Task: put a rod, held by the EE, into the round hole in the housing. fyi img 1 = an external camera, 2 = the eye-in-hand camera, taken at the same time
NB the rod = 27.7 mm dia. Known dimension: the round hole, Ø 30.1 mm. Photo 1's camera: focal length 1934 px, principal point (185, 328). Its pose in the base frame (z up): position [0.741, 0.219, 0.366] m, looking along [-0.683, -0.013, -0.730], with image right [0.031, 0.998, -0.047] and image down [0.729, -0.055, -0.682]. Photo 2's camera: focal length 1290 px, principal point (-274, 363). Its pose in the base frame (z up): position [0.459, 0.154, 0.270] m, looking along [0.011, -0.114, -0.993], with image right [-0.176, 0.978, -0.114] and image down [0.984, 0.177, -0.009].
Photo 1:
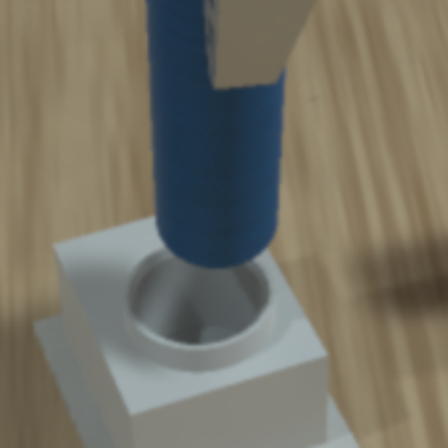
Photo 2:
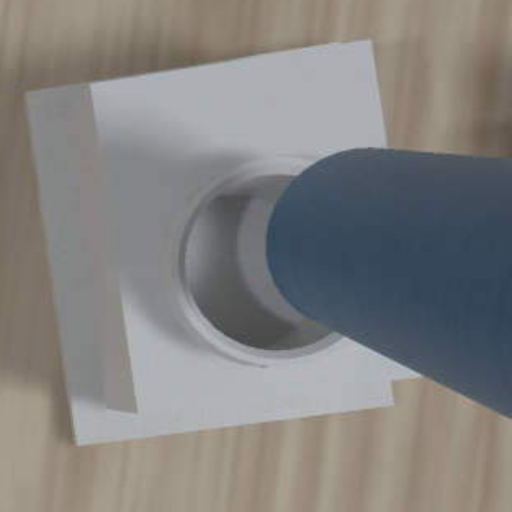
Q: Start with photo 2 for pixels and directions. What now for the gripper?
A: Swing the rod's rear end 11.1° up in the image and 3.7° farther from the camera, pivoting on its tip. Move the rod 5.5 mm closer to the camera. Then slide it straight in.
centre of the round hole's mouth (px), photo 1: (198, 293)
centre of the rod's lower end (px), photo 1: (216, 217)
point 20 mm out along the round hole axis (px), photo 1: (195, 231)
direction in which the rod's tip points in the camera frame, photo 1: [0.01, 0.52, 0.85]
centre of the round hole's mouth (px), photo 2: (279, 261)
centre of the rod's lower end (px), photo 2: (360, 240)
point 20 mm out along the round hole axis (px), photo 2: (319, 250)
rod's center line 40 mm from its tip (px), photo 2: (479, 272)
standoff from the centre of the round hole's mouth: 21.7 mm
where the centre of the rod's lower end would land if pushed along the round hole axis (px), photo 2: (312, 253)
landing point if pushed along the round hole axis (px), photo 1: (220, 284)
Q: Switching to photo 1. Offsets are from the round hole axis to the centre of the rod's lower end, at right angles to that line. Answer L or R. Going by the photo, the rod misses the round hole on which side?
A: R
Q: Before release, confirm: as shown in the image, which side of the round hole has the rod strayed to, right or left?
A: Right
